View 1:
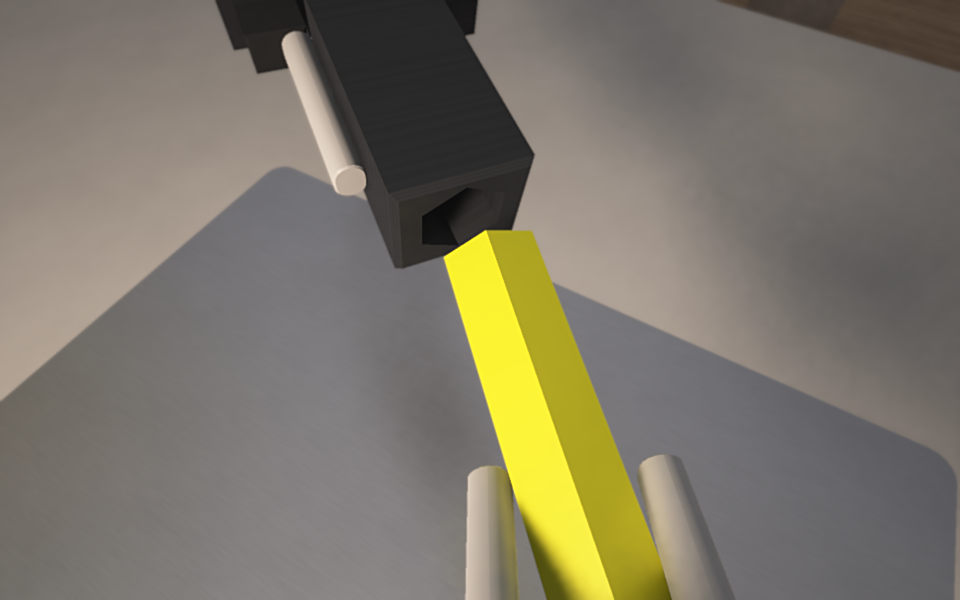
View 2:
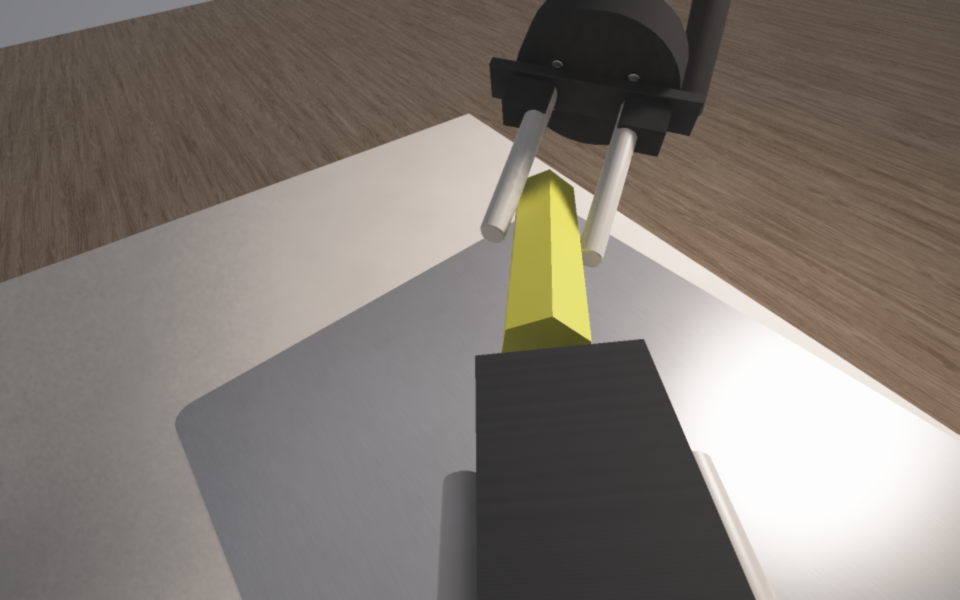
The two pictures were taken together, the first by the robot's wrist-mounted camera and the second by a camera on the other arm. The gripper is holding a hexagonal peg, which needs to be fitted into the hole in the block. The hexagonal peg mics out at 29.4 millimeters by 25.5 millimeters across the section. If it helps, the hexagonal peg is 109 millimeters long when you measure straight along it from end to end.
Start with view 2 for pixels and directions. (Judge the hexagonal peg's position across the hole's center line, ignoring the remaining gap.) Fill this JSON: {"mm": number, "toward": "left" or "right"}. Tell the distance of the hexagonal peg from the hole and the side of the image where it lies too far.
{"mm": 2, "toward": "left"}
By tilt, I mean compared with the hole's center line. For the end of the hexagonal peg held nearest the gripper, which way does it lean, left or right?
right
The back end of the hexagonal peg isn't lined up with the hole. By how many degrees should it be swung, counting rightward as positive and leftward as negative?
-7°
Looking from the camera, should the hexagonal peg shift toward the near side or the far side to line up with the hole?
Far side
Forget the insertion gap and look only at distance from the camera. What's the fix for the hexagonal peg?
Move it away from the camera.
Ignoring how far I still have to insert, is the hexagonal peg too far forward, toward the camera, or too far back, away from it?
It's too far forward.
